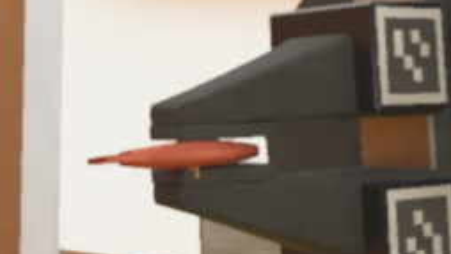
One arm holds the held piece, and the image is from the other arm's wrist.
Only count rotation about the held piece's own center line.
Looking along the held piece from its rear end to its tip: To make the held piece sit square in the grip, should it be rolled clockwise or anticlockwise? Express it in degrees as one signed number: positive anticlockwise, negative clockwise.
7
